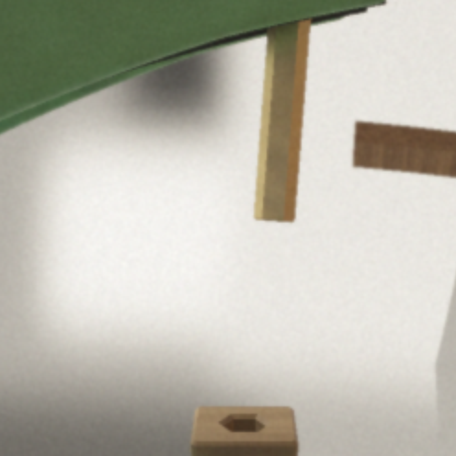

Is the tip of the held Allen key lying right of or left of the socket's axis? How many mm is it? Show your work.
Tip at (274, 221), socket at (244, 422)
Gap along the axis ≈ 22.1 mm
Pushed straight in, it lands at (271, 421)
Its miss has a component of 26.8 px right
Scale that way ≈ 9.11 px/mm
Offset = 26.8 / 9.11 = 2.9 mm
=> Right, 2.9 mm
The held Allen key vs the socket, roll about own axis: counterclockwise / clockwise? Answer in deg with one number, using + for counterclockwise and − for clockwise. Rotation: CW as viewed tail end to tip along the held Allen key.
-7
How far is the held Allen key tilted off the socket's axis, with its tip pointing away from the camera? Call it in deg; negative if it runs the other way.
-8
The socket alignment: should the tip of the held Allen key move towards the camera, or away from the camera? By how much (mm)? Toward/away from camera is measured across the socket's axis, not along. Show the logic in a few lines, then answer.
Tip at (274, 221), socket at (244, 422)
Gap along the axis ≈ 22.1 mm
Pushed straight in, it lands at (271, 421)
Its miss has a component of 1.2 px away from the camera
Scale that way ≈ 3.56 px/mm
Offset = 1.2 / 3.56 = 0.3 mm
=> Towards, 0.3 mm
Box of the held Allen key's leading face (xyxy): [253, 220, 294, 223]
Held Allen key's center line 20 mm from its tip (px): (288, 30)
